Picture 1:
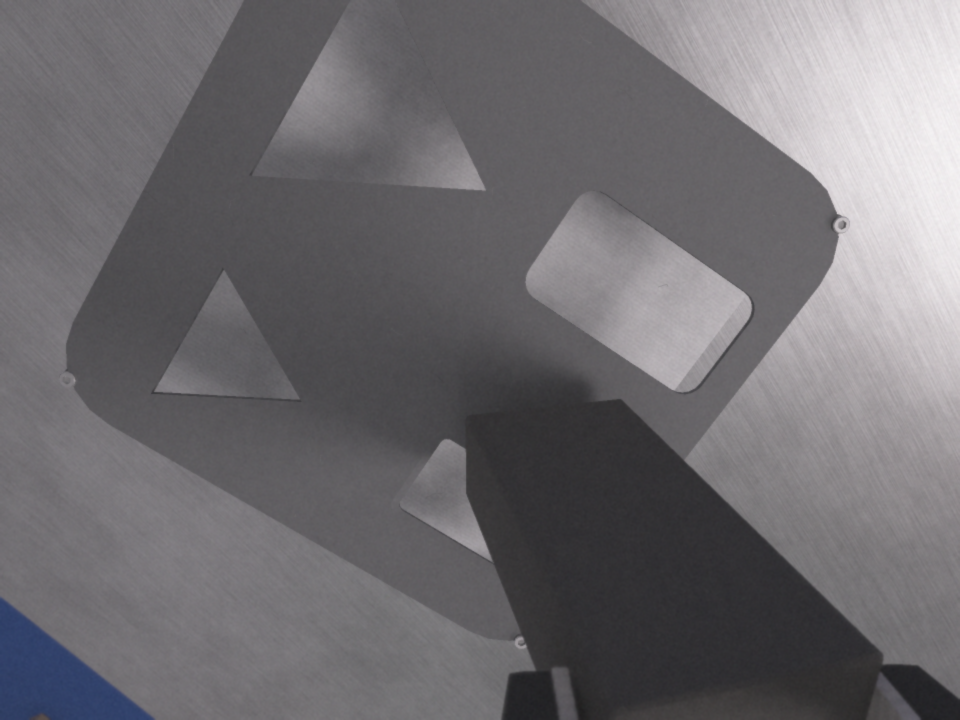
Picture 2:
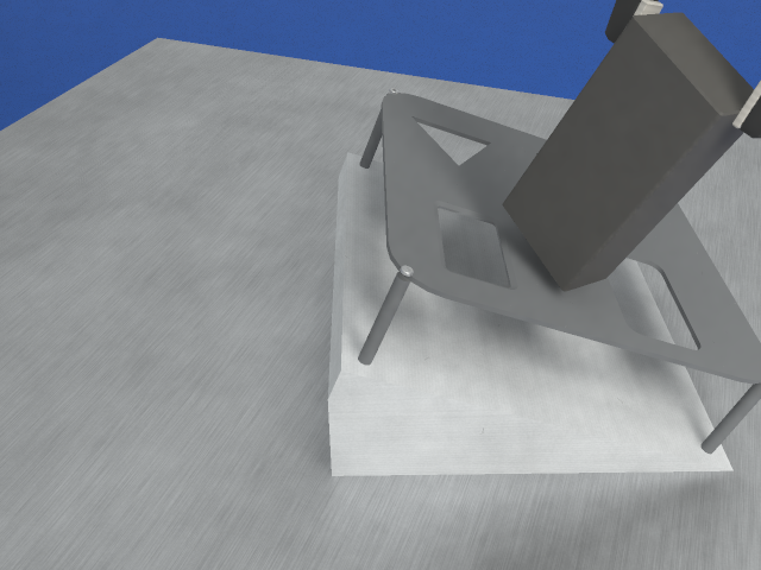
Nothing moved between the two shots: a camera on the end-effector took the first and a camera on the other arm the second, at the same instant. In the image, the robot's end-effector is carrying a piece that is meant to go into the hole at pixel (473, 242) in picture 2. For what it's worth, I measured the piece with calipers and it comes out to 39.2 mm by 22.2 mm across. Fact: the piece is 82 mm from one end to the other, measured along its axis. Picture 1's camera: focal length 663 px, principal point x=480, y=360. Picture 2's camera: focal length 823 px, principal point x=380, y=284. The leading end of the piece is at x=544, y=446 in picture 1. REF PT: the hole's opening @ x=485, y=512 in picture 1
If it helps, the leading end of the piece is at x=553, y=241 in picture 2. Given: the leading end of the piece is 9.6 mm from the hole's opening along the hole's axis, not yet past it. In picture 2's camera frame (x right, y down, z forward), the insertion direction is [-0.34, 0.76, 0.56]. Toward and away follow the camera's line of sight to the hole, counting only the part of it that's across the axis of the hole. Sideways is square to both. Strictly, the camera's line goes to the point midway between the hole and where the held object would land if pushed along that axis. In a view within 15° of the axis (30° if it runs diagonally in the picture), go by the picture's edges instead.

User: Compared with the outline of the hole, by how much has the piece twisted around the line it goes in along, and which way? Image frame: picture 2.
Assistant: Anticlockwise, 34.5°.

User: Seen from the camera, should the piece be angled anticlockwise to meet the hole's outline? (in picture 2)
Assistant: No
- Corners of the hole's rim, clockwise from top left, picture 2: x=438, y=202, x=497, y=221, x=513, y=287, x=447, y=267
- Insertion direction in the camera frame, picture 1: [-0.01, -0.23, 0.97]

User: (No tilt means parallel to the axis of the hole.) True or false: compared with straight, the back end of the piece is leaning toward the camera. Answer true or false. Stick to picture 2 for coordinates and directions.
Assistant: true

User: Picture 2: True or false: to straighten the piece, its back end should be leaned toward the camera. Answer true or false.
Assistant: false

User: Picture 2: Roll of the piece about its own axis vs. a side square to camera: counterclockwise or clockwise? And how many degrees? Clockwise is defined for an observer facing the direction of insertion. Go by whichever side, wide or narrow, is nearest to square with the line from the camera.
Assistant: 24.9° clockwise
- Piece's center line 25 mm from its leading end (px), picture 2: x=591, y=194

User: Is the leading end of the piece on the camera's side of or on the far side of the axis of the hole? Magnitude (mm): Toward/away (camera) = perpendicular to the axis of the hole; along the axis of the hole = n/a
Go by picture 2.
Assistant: 10.7 mm to the far side
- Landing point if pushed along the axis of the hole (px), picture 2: x=541, y=262
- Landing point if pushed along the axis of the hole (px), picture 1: x=540, y=433
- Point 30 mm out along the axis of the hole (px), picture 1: x=487, y=574
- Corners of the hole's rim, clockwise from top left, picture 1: x=444, y=437, x=573, y=517, x=523, y=584, x=396, y=508

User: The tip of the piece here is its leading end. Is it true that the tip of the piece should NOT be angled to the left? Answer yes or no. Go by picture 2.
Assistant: yes
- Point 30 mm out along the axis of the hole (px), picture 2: x=511, y=170
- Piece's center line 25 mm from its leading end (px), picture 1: x=582, y=504
